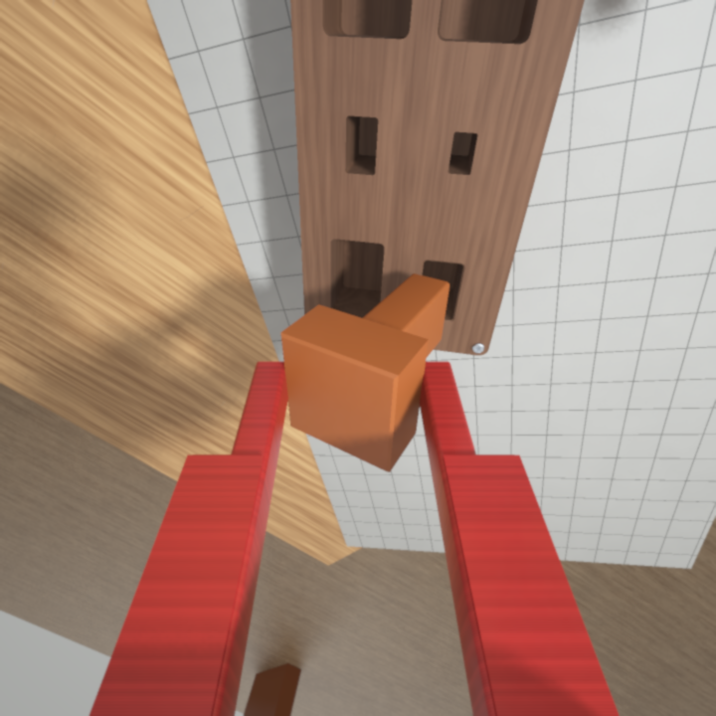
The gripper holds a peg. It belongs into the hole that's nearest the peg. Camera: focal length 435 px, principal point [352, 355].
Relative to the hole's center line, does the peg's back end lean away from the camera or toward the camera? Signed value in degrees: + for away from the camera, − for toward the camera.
-2
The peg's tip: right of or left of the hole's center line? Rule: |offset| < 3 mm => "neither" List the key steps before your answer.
Leading end at [426, 308], hole at [438, 292]
Gap along the axis ≈ 15.1 mm
Pushed straight in, it lands at [428, 292]
Its miss has a component of 10.8 px left
Scale that way ≈ 2.07 px/mm
Offset = 10.8 / 2.07 = 5.2 mm
Final answer: left
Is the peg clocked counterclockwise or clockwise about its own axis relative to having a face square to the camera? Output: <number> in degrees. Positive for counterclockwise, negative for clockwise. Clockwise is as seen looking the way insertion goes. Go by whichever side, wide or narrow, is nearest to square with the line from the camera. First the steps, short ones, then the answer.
Across its leading end, its midline runs from [408, 303] to [445, 313]
Square to the camera, that would run from [412, 294] to [441, 321]
So it's rolled about 31° counterclockwise
Final answer: 31
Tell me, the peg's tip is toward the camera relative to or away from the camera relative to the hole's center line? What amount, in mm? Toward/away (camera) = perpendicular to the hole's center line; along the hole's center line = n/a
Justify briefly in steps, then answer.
Leading end at [426, 308], hole at [438, 292]
Gap along the axis ≈ 15.1 mm
Pushed straight in, it lands at [428, 292]
Its miss has a component of 0.8 px away from the camera
Scale that way ≈ 1.81 px/mm
Offset = 0.8 / 1.81 = 0.4 mm
Final answer: away, 0.4 mm
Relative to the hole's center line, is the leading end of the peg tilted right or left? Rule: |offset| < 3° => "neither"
right
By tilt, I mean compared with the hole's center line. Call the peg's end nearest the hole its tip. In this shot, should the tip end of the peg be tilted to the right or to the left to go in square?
It should be tilted to the left.
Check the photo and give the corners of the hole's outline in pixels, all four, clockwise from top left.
[424, 260], [464, 264], [452, 321], [416, 317]
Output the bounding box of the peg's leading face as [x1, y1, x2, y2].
[406, 272, 450, 341]
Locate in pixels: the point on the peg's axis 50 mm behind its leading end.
[375, 363]
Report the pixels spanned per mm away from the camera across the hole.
1.8
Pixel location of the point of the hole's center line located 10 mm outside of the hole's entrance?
[438, 302]
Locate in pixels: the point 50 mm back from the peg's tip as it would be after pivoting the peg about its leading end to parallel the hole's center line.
[420, 376]
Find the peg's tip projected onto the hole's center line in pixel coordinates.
[438, 307]
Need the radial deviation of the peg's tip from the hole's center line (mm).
5.2 mm
